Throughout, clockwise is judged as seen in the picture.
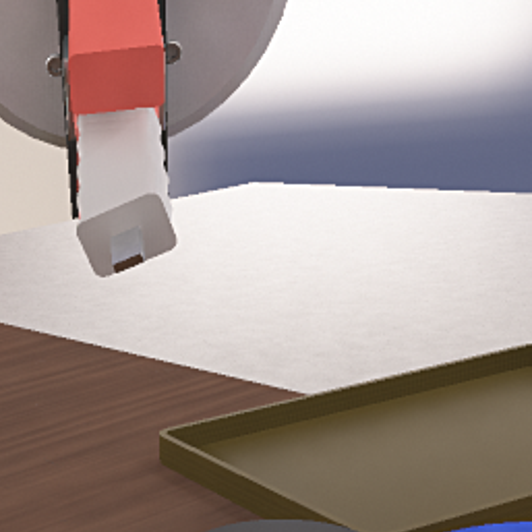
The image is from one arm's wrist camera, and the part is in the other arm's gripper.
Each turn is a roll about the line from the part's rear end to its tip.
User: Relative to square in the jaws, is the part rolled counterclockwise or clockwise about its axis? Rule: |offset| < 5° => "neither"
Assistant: Counterclockwise
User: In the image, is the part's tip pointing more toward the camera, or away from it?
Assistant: Toward
